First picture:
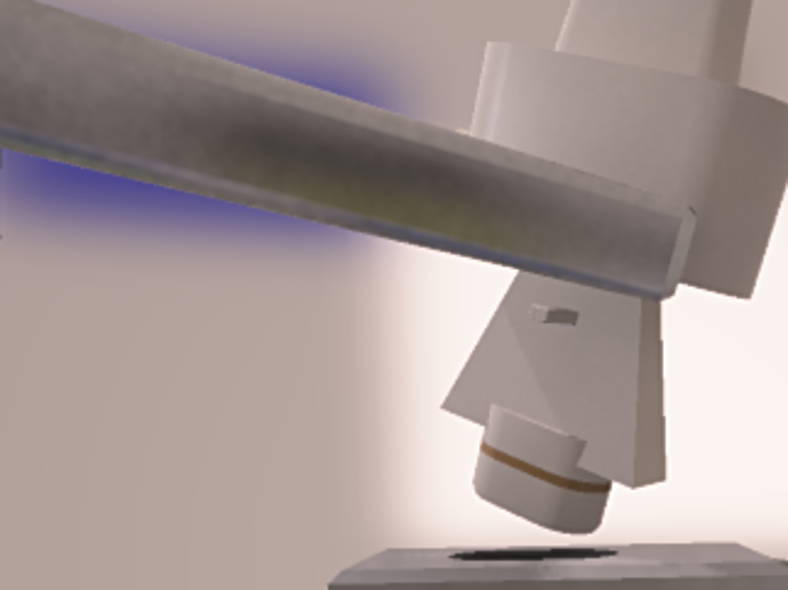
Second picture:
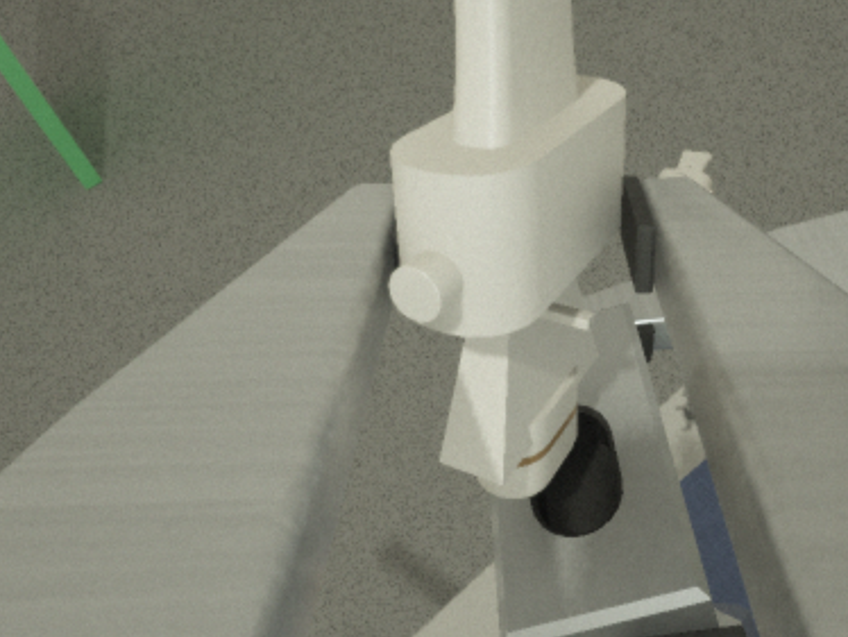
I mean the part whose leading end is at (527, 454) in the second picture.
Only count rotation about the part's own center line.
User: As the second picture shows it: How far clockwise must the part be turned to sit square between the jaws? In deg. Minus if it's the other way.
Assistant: -28
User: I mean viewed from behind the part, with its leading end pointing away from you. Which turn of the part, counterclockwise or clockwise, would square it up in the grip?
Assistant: counterclockwise
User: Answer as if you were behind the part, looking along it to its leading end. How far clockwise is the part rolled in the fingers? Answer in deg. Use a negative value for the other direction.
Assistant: +28
